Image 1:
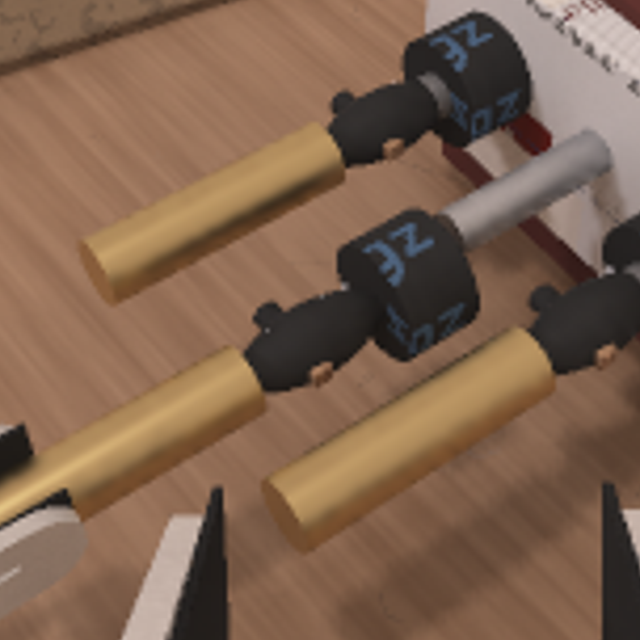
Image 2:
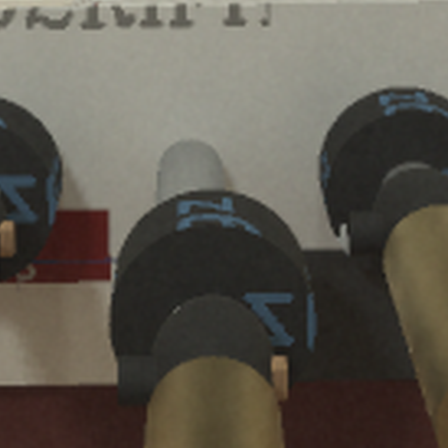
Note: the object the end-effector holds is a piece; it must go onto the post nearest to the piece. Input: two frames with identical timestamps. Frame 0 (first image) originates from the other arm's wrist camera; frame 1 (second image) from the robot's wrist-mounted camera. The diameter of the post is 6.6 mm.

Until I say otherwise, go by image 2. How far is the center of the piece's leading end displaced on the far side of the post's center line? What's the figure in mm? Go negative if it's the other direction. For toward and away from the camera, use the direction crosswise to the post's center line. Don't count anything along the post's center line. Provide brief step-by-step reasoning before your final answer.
Image 2: leading end at (211, 282), post at (189, 247)
Image 1: leading end at (440, 265), post at (449, 234)
Let g be the gap along the axis, d the offset away from image 2's camera, and s the offset to the right in image 2
s ≈ 1.9 mm
In image 2 it looks 2.9 mm out along the axis: 0.3 g + 0.95 d - 0.02 s = 2.9
In image 1 it looks 2.9 mm out along the axis: 0.91 g + 0.36 d - 0.22 s = 2.9
Solving: g = 2.8 mm, d = 2.2 mm
So: 2.2
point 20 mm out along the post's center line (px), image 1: (321, 308)
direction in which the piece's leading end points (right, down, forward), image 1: [0.81, -0.43, 0.40]
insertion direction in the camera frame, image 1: [0.81, -0.43, 0.40]
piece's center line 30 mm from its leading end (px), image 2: (213, 422)
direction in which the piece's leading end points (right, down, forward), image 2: [0.03, -0.21, 0.98]
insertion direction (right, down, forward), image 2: [0.03, -0.20, 0.98]
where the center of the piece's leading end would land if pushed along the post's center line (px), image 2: (211, 271)
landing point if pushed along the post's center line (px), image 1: (457, 255)
